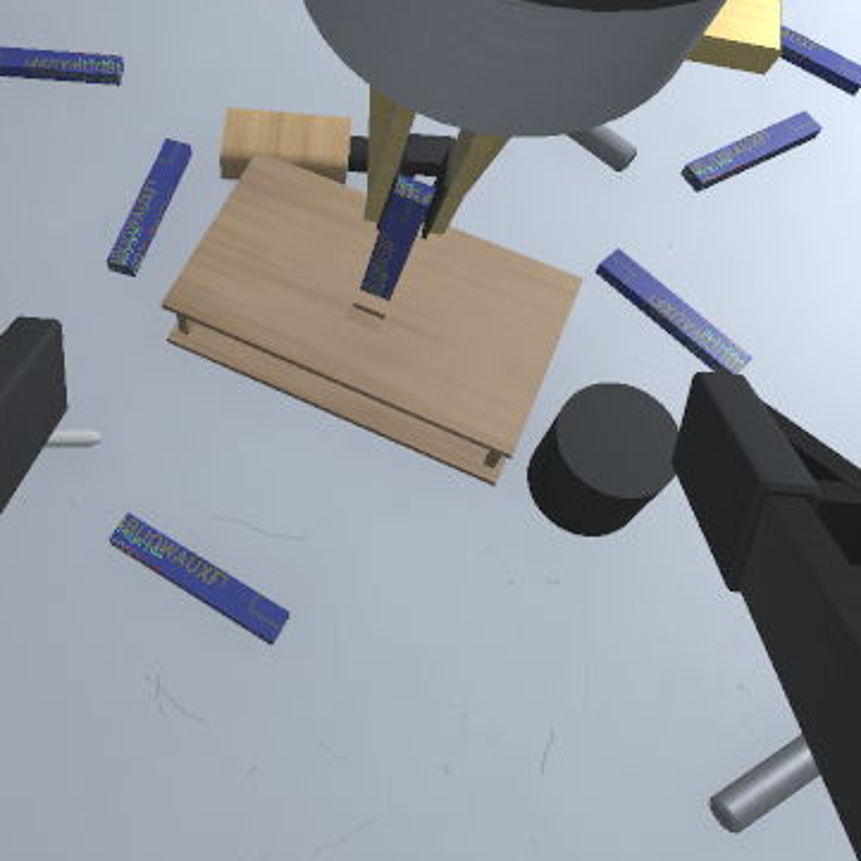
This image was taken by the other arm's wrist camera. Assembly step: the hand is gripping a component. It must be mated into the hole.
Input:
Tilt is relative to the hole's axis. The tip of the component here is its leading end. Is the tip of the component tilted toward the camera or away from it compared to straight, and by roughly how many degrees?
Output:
Away from the camera, 6°

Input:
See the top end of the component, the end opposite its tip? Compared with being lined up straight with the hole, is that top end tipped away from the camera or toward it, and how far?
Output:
Toward the camera, 6 degrees.

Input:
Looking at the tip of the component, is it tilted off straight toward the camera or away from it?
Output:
Away

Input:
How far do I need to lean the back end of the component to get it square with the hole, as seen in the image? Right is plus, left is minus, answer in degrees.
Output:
-4°

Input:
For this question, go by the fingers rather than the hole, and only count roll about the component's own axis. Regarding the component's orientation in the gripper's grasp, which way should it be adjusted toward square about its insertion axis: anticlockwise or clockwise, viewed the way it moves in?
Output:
Anticlockwise

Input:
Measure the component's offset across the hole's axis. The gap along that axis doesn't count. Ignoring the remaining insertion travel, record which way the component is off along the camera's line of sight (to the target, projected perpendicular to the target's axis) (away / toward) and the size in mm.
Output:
Away, 5 mm

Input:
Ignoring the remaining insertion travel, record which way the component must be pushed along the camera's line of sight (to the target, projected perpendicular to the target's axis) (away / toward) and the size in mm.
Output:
Toward, 5 mm

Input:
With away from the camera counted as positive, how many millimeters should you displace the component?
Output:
-5 mm

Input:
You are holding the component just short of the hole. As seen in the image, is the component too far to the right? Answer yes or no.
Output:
Yes

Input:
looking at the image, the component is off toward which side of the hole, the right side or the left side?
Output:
the right side
